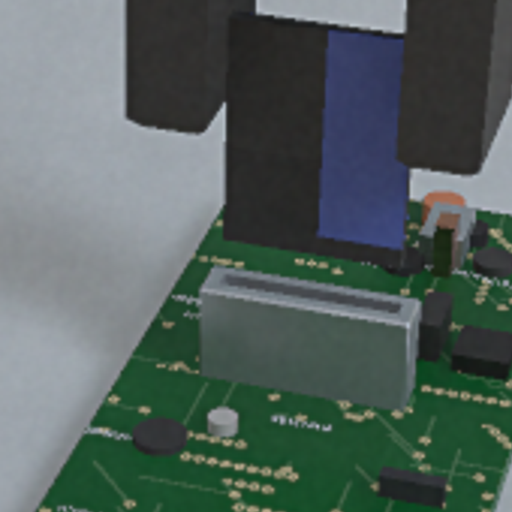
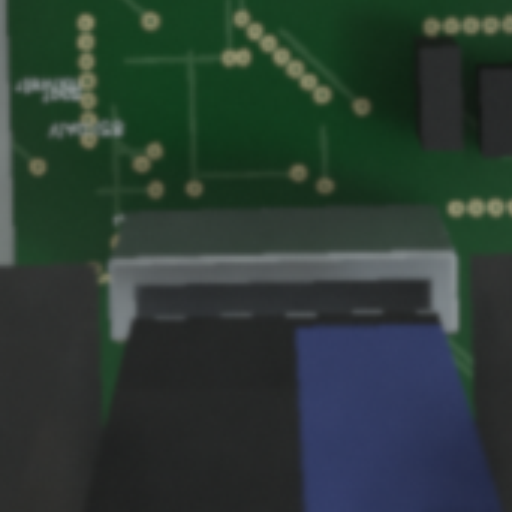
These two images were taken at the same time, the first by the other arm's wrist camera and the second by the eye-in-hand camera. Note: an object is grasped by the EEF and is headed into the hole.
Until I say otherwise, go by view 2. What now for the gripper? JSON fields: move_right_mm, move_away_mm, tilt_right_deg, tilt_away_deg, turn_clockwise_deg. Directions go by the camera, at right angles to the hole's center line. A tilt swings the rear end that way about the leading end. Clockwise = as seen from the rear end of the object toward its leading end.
{"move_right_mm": -0.1, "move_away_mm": 0.0, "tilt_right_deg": 0, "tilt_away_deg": 0, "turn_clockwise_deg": 0}
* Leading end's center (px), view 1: (312, 251)
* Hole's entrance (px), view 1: (310, 293)
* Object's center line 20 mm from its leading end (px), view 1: (319, 113)
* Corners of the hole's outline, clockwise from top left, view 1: (224, 273), (402, 303), (398, 314), (218, 283)
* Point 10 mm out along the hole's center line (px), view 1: (313, 227)
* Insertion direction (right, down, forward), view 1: [-0.02, 0.82, 0.57]
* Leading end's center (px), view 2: (285, 327)
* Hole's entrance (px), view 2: (283, 297)
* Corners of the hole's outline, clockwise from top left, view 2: (134, 285), (431, 278), (432, 310), (135, 317)
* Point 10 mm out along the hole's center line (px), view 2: (284, 343)
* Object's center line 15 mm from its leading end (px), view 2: (287, 407)
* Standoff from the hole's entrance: 6.5 mm
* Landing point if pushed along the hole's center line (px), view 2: (284, 298)
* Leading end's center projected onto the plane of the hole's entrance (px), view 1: (310, 293)
